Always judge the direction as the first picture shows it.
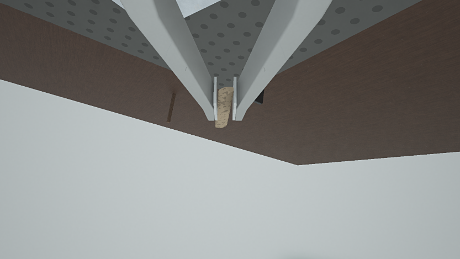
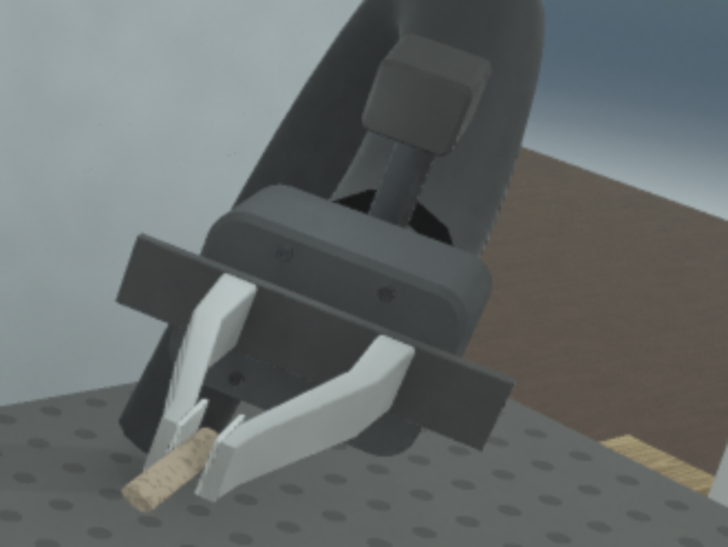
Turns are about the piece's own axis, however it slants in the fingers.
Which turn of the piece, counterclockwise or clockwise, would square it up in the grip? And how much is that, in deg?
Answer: 15° clockwise
